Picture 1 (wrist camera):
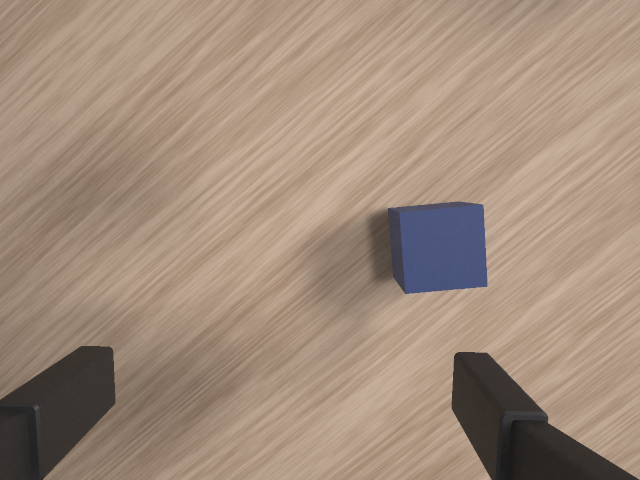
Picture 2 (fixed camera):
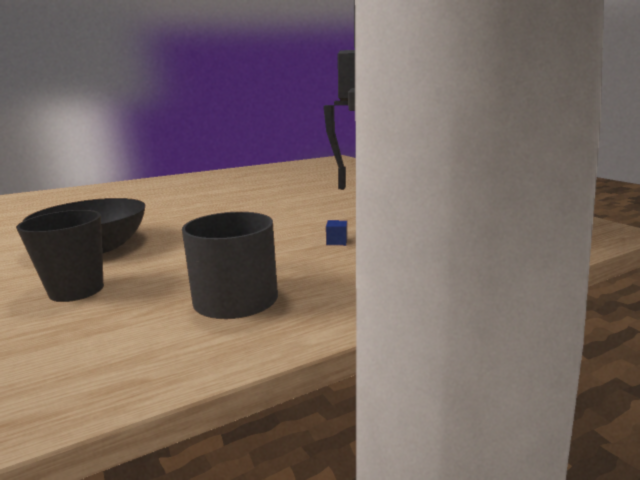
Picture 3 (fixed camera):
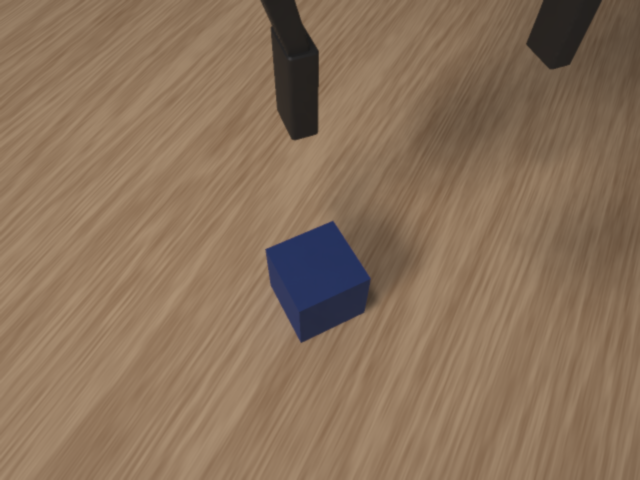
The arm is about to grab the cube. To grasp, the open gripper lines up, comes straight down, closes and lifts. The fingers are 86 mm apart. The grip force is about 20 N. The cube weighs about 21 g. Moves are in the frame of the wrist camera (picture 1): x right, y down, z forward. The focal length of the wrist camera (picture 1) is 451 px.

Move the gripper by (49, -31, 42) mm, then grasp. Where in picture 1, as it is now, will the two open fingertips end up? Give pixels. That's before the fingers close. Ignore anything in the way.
(310, 251) and (558, 254)

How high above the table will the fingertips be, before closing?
26 mm

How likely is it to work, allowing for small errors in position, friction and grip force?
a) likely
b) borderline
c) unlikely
b
